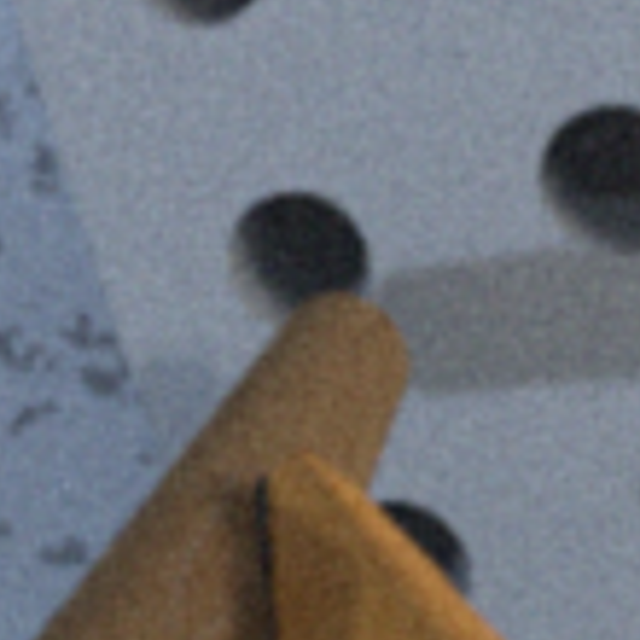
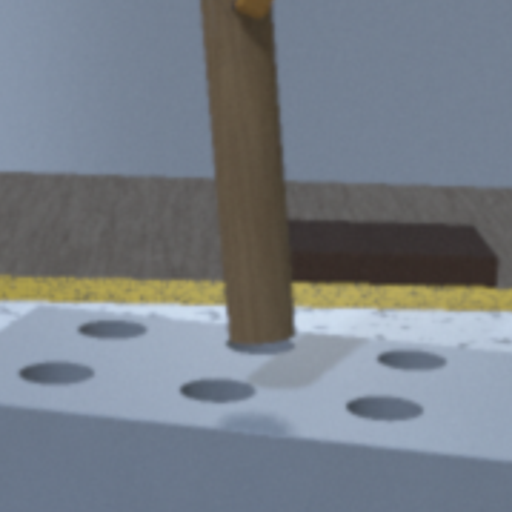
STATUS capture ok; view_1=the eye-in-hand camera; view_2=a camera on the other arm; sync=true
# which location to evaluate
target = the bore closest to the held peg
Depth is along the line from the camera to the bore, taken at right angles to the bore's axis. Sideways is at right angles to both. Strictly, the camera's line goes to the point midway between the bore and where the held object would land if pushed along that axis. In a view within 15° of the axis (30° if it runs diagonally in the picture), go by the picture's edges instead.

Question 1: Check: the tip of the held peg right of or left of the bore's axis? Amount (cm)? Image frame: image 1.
Right, 0.82 cm

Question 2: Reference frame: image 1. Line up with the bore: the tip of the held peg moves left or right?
Left

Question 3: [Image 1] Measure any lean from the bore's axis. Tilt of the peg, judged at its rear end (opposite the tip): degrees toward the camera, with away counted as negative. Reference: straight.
7°

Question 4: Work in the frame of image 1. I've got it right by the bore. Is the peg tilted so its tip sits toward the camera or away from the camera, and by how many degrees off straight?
Tip away from the camera, 7°

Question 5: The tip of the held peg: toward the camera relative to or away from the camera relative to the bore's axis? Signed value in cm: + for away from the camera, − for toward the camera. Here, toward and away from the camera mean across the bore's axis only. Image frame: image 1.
0.32
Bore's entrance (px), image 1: (297, 262)
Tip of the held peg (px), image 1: (340, 362)
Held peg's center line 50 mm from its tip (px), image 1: (249, 526)
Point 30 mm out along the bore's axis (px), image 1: (240, 362)
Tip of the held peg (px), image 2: (262, 337)
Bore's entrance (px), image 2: (217, 390)
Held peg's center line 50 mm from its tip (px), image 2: (242, 78)
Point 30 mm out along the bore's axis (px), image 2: (219, 243)
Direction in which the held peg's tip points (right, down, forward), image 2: [0.05, 0.95, 0.32]
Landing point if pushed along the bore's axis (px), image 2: (261, 388)
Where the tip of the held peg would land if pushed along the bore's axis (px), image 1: (355, 326)
